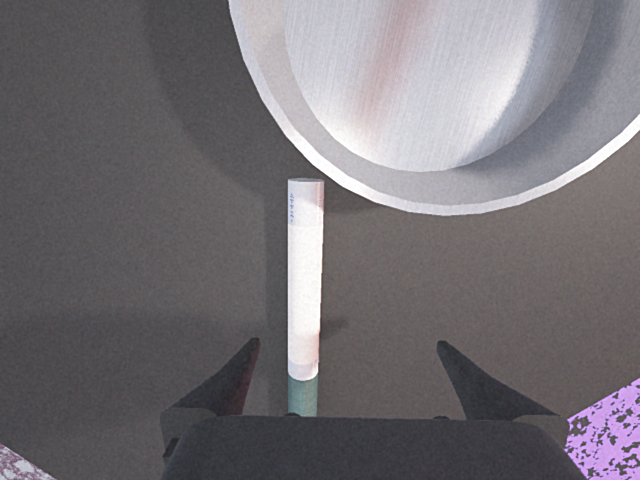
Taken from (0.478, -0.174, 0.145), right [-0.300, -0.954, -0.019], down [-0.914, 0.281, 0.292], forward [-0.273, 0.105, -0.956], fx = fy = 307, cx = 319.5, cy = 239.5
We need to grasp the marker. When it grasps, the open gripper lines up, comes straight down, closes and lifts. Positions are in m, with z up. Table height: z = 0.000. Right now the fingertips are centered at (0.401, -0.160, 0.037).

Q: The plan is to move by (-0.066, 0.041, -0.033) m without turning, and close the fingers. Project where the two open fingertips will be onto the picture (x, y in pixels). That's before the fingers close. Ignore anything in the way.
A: (246, 418) and (369, 420)

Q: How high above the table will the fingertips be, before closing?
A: 0.004 m

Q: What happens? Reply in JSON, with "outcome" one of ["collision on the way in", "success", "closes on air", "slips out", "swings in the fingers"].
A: {"outcome": "success"}
